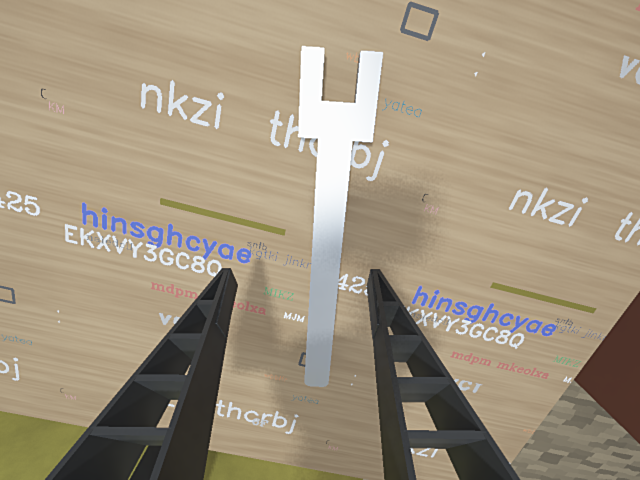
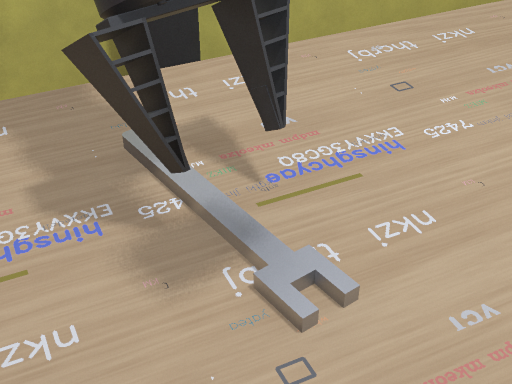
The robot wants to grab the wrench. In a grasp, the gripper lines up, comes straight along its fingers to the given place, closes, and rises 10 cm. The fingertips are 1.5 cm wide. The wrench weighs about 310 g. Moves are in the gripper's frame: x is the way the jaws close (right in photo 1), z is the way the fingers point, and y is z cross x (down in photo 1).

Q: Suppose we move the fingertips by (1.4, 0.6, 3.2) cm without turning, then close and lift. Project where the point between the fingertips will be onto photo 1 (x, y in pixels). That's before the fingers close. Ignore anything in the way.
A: (328, 235)

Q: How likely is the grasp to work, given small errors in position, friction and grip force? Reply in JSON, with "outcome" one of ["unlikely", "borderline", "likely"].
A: {"outcome": "likely"}

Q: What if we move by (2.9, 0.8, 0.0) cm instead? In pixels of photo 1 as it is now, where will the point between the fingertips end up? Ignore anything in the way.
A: (360, 286)

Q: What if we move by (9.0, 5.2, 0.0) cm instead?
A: (451, 324)

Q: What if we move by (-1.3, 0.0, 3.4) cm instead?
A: (281, 224)
